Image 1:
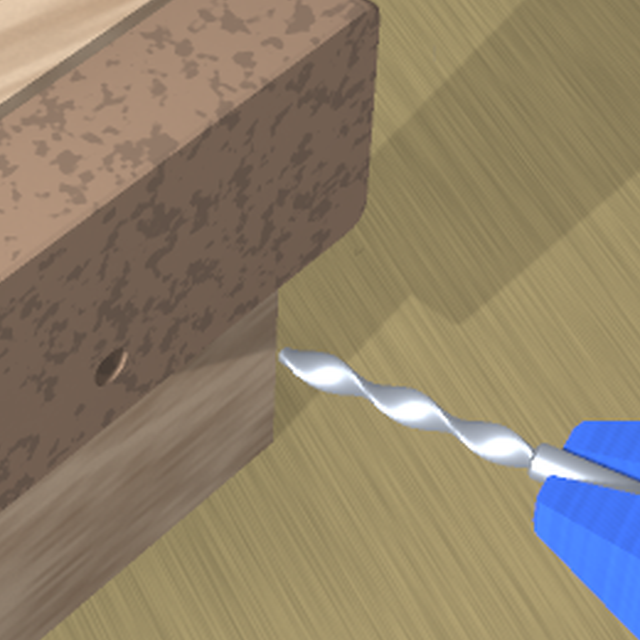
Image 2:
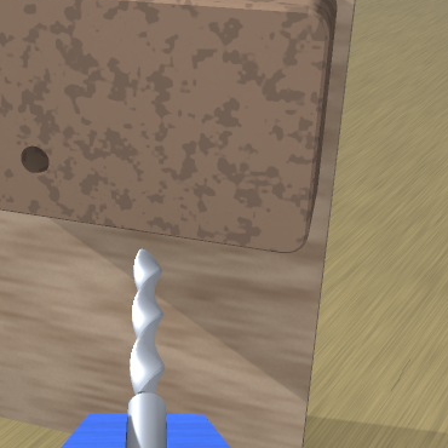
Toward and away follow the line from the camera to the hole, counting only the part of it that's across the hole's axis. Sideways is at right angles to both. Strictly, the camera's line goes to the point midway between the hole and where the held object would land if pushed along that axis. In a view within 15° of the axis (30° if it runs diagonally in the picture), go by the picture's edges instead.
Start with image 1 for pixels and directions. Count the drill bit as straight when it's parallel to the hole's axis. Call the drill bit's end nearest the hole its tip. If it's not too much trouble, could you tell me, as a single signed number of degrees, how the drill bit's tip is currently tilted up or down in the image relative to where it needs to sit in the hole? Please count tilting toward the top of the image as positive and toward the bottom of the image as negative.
-14°
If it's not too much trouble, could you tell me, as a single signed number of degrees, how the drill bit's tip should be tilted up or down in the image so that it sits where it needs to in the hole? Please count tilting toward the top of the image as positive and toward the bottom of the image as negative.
+14°
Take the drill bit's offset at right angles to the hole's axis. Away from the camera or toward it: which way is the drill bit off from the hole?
away
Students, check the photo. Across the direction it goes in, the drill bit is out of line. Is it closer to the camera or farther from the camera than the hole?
Farther
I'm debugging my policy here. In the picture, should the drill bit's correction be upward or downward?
Downward
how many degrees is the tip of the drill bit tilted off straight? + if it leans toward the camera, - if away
+8°
